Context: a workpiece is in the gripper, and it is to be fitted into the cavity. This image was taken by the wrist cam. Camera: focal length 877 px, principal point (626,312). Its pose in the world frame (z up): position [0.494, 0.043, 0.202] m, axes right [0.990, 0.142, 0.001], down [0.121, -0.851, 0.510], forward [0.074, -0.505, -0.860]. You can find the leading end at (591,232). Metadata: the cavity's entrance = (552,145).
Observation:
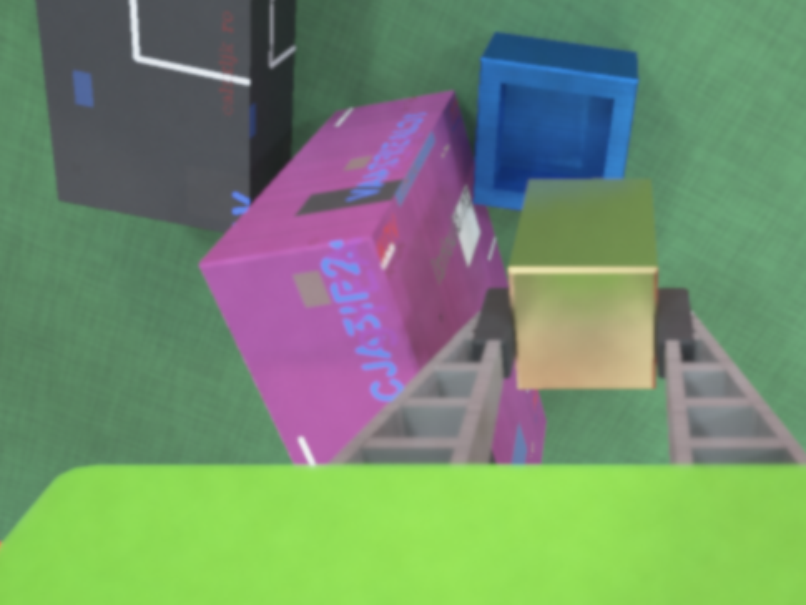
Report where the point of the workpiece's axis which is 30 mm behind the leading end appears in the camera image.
(586,314)
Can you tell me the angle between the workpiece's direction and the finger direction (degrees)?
1°
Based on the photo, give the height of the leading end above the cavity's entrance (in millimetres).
27.4 mm
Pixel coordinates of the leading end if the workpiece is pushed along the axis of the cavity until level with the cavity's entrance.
(595,178)
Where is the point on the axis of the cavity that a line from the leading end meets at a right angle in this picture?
(541,196)
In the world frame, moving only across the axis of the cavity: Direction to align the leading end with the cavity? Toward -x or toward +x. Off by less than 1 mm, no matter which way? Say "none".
-x
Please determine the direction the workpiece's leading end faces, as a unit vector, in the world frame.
[0.00, 0.00, -1.00]
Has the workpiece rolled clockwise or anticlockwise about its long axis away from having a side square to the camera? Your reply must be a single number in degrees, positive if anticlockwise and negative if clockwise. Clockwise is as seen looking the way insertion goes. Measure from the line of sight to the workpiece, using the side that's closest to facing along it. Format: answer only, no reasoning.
5
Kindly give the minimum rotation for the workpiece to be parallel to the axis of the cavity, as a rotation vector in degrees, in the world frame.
[0, 0, 0]
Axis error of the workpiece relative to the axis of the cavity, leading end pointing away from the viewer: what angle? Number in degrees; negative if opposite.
0
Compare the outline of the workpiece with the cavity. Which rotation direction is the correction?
Clockwise
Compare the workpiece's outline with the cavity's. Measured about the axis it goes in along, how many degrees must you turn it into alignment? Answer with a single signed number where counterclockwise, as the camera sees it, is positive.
-8 degrees
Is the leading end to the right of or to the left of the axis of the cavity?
Right
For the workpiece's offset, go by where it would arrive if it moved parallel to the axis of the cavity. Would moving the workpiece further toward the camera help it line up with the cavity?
Yes
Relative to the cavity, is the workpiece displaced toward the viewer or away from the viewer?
Away from the viewer
